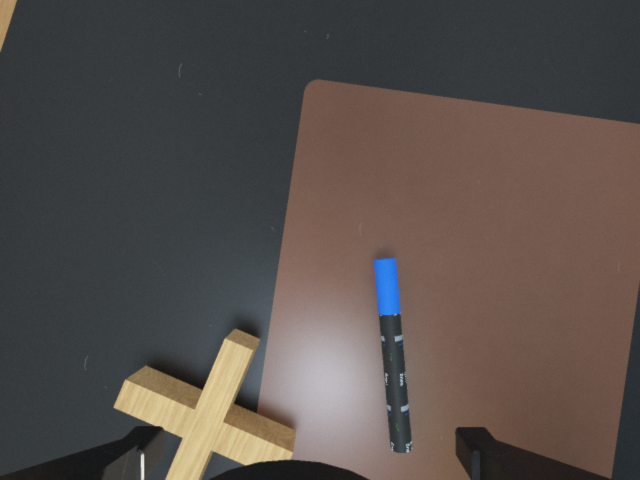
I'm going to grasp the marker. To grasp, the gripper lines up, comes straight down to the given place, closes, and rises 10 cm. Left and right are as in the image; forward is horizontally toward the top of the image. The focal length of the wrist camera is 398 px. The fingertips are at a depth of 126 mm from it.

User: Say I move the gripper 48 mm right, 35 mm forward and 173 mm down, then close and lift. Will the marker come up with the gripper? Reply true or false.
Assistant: true

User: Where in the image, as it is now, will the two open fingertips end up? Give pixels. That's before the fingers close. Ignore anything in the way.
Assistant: (322, 280) and (445, 279)

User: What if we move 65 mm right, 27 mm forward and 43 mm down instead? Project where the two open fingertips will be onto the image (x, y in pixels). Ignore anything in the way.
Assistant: (358, 329) and (578, 328)

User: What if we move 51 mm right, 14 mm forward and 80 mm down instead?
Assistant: (325, 338) and (504, 337)
